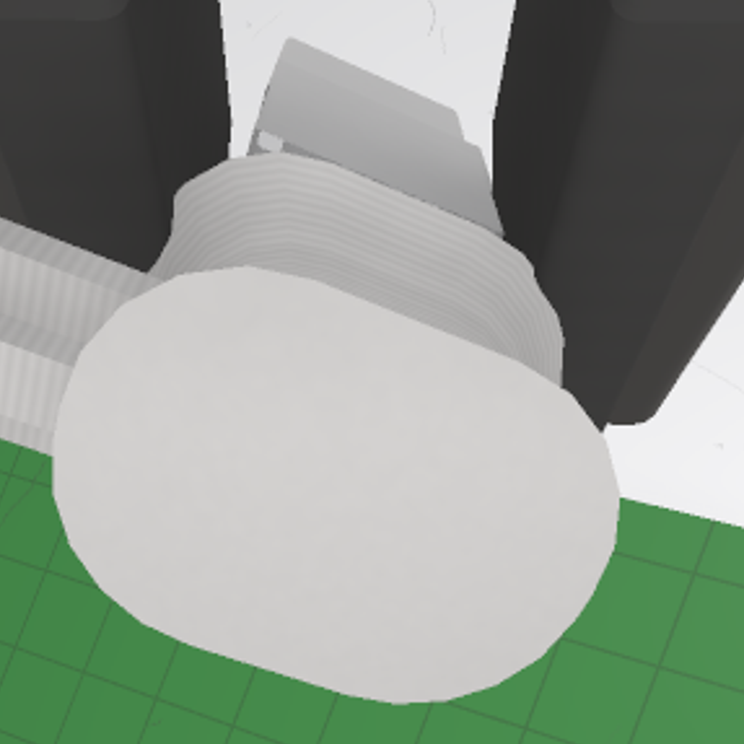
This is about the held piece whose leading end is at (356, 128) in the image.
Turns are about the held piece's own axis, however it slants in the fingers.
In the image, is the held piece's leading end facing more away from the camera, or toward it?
Away

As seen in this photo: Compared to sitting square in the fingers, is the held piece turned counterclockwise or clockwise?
Clockwise

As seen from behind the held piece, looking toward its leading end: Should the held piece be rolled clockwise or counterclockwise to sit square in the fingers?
Counterclockwise

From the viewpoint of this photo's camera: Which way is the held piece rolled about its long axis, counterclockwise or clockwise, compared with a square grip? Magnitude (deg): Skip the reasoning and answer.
Clockwise, 19°

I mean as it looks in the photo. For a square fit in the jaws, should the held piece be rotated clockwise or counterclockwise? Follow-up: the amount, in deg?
Counterclockwise, 19°
